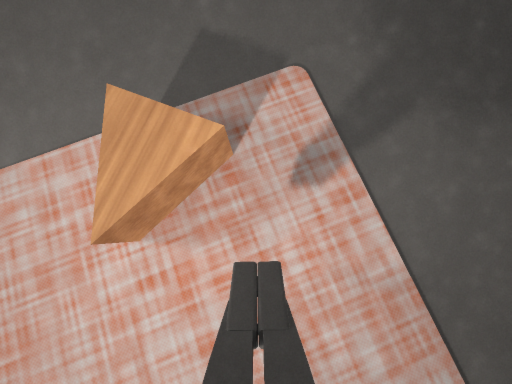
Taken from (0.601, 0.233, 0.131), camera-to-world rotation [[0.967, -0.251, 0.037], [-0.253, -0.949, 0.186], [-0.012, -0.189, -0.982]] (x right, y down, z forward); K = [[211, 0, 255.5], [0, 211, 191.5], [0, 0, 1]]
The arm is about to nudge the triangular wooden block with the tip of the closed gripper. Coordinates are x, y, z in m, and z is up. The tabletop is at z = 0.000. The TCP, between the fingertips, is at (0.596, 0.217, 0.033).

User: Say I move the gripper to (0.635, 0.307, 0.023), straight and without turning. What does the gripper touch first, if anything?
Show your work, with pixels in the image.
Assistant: Path of the gripper's tip: (257, 270) to (282, 91)
Height above the table: 0.033 m to 0.023 m
Nothing is in the way.
Answer: Nothing

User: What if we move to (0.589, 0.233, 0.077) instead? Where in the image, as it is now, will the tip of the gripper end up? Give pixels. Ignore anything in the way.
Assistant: (212, 244)

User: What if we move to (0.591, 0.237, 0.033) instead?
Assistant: (235, 228)

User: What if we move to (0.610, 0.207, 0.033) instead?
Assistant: (294, 286)

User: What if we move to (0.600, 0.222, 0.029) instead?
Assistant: (262, 255)

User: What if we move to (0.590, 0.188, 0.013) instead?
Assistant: (261, 323)

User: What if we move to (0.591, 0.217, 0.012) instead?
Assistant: (248, 266)
